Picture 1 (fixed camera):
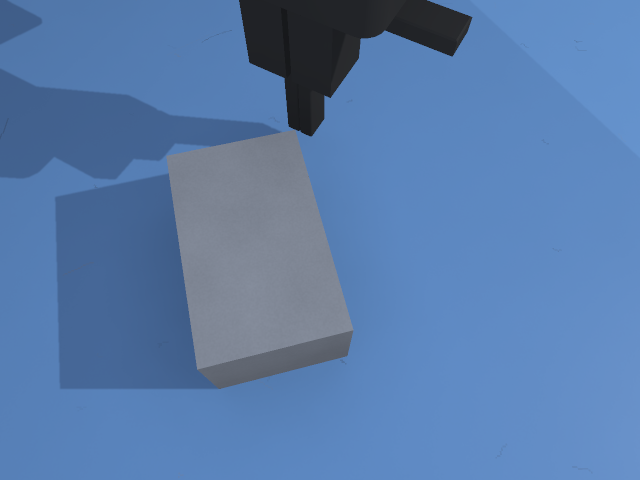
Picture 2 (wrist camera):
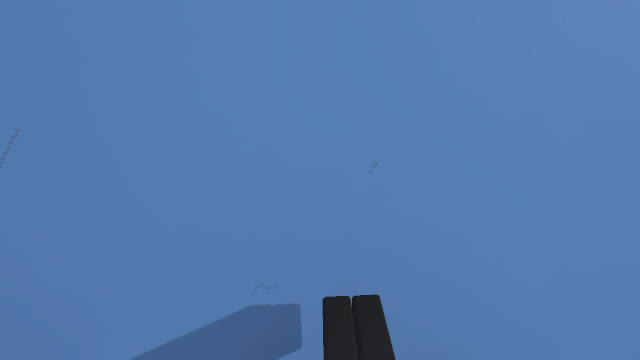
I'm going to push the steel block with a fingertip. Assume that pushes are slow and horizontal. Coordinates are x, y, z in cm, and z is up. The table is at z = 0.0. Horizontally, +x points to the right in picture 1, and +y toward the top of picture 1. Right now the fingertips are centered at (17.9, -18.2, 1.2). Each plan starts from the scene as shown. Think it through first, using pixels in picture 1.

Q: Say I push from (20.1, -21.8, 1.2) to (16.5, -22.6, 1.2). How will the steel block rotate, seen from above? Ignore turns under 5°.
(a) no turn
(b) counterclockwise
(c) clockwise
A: Center of mass: (257, 257)
Path: (361, 194) to (271, 211)
Looking along the push, its line passes 2.0 cm right of the center of mass.
Pushing on the right turns it counterclockwise.
Answer: b

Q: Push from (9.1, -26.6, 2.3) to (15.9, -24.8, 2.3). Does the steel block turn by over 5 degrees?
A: Center of mass: (257, 257)
Path: (40, 300) to (247, 253)
The line of the push goes through the center of mass.
That leaves almost no lever to turn it.
Answer: No

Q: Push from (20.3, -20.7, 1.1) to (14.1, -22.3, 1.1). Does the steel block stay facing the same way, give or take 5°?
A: Center of mass: (257, 257)
Path: (365, 173) to (210, 207)
Looking along the push, its line passes 2.9 cm right of the center of mass.
Pushing on the right turns it counterclockwise.
Answer: No
